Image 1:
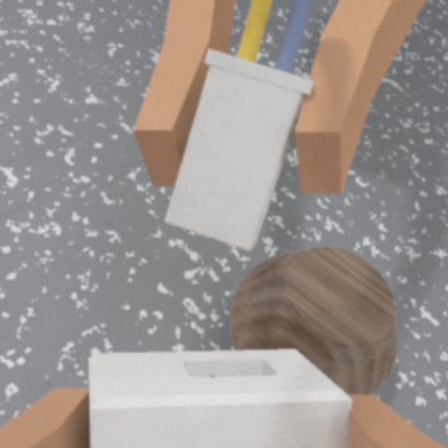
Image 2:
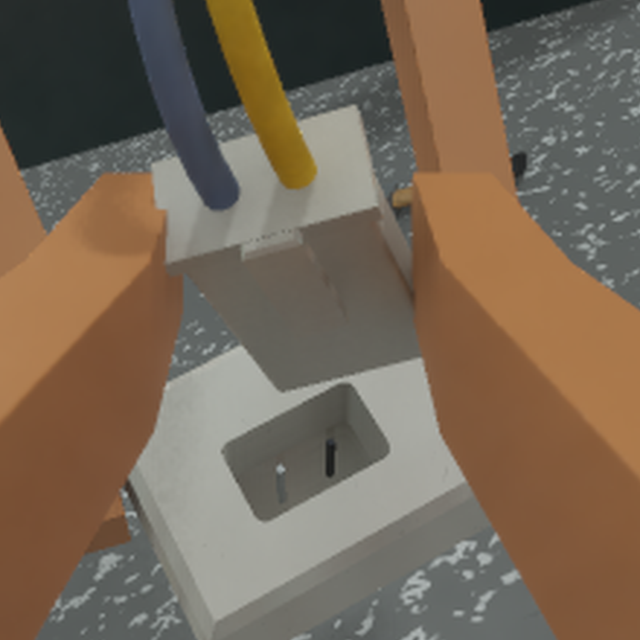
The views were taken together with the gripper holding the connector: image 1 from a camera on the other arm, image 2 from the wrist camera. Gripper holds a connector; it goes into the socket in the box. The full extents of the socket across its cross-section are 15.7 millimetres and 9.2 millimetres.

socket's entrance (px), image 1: [229, 367]
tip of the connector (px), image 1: [210, 234]
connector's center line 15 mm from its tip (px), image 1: [238, 145]
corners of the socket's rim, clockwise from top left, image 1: [182, 361], [264, 359], [279, 375], [190, 377]
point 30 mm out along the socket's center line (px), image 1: [237, 196]
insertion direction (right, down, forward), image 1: [-0.03, 0.97, 0.25]
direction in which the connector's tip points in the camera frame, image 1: [-0.29, 0.91, 0.30]
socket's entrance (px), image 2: [305, 449]
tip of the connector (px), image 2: [349, 331]
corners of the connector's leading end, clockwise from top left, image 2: [263, 309], [420, 268], [440, 354], [276, 395]
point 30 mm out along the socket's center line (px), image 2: [306, 317]
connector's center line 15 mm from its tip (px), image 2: [303, 256]
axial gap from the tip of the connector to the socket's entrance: 23.7 mm
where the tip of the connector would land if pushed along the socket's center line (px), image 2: [343, 432]
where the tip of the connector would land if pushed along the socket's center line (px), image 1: [205, 367]
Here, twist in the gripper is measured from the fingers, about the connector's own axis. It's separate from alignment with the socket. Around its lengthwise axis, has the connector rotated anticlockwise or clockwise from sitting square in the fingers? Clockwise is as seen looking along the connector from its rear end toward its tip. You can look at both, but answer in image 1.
anticlockwise
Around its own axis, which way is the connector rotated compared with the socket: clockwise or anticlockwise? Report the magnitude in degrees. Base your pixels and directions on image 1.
21 degrees clockwise
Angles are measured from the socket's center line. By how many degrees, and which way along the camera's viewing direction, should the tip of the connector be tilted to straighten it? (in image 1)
3° toward the camera
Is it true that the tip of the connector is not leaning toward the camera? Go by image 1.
Yes
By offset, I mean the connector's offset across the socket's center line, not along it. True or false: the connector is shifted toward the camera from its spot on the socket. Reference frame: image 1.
True
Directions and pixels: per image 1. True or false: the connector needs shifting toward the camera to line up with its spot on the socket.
False
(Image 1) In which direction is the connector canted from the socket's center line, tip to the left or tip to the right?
left
